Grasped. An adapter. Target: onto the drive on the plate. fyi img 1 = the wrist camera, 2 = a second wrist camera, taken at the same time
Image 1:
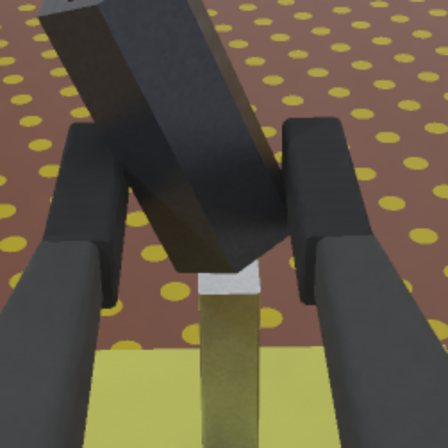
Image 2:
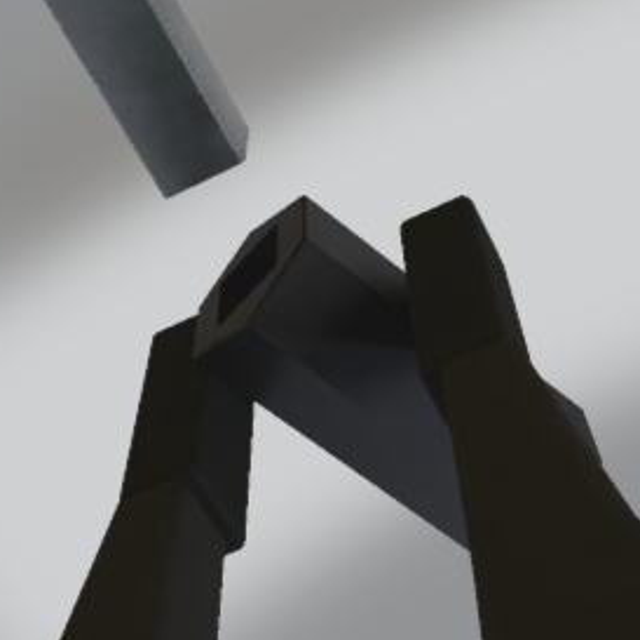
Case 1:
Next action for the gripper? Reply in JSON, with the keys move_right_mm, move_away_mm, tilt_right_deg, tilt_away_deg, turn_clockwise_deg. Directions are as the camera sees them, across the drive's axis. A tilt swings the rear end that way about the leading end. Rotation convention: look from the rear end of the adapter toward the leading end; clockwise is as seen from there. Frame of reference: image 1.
{"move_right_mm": -1.1, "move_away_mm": 4.9, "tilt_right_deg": 23, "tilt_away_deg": 0, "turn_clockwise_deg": -1}
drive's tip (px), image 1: (228,275)
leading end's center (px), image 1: (235,232)
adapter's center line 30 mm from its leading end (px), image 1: (148,59)
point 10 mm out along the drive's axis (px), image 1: (227,221)
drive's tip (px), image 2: (207,163)
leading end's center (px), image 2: (247,274)
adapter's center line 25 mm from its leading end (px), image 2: (422,402)
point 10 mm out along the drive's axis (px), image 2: (252,239)
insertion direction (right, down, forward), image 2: [-0.45, -0.79, -0.41]
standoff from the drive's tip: 11 mm
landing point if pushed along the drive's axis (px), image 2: (195,186)
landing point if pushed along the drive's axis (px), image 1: (236,294)
